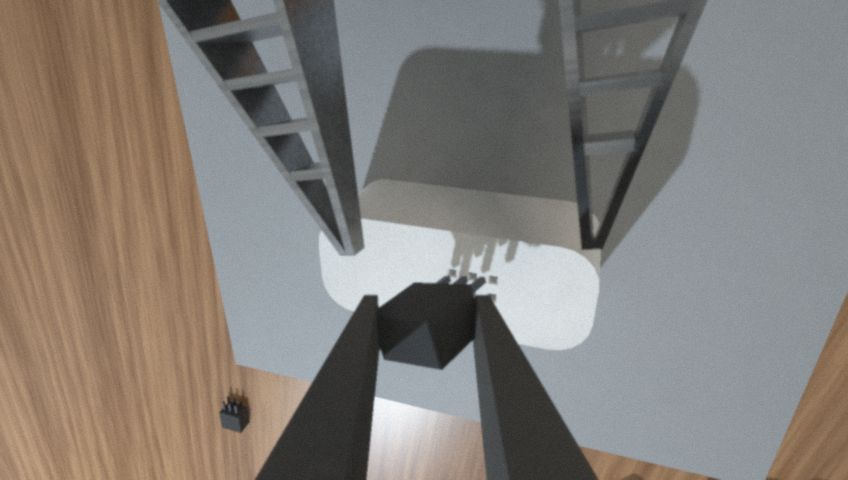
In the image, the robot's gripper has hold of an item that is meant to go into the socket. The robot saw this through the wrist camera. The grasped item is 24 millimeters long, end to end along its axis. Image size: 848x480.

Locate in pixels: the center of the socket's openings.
(472, 285)
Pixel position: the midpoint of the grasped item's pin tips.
(467, 288)
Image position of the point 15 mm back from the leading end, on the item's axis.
(430, 319)
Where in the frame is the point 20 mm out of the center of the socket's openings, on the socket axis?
(450, 335)
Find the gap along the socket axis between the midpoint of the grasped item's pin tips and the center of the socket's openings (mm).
3.9
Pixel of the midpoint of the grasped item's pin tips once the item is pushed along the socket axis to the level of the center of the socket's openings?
(471, 280)
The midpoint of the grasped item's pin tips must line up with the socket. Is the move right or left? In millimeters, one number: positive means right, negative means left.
0.7
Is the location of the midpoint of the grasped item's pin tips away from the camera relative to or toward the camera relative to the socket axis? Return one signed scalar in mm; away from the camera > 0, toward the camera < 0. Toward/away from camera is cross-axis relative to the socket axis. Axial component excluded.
-1.3
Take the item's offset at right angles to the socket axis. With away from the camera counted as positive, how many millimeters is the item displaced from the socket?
-1.3 mm
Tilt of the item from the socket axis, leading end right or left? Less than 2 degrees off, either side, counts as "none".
Right
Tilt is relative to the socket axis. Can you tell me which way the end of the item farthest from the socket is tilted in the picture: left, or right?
Left
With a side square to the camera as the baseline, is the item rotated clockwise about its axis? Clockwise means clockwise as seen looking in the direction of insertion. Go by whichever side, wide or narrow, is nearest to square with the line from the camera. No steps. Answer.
Yes
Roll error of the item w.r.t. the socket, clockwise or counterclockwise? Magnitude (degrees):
19 degrees counterclockwise
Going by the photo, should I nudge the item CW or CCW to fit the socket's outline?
Nudge it 19° CW.
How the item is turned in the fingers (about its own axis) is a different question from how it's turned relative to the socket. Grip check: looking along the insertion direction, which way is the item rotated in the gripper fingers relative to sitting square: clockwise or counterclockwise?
Counterclockwise
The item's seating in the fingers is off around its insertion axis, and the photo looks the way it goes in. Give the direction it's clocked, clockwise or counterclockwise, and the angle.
counterclockwise, 19°
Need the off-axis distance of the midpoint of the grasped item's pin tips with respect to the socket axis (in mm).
1.5
